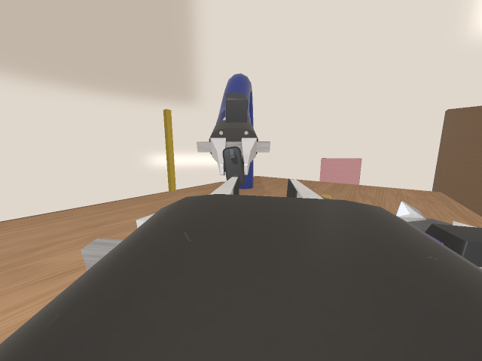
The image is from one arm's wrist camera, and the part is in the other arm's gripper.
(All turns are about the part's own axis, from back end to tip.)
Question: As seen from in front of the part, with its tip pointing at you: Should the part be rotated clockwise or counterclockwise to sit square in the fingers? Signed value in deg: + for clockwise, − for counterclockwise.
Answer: 8

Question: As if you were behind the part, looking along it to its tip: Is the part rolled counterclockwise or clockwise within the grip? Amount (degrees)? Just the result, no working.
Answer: clockwise, 8 deg

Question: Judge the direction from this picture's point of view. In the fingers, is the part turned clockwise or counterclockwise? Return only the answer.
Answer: counterclockwise
